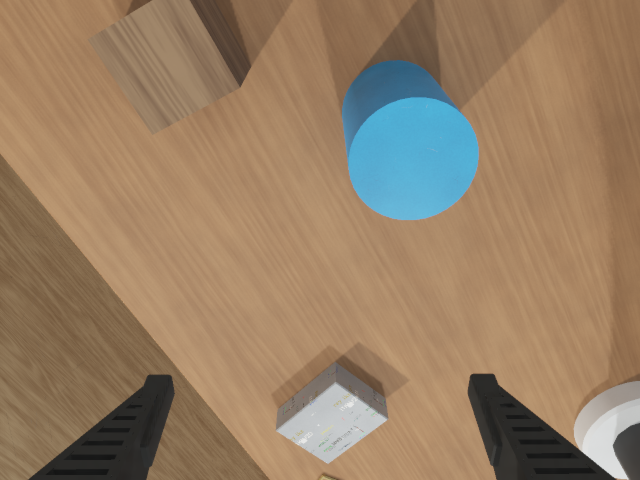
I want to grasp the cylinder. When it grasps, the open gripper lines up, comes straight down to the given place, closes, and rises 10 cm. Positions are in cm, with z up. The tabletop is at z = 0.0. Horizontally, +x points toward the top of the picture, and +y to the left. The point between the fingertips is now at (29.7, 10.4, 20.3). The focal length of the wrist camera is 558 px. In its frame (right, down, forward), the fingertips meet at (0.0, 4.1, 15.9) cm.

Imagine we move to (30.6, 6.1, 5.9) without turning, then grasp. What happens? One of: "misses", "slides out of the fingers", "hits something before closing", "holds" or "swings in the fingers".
holds
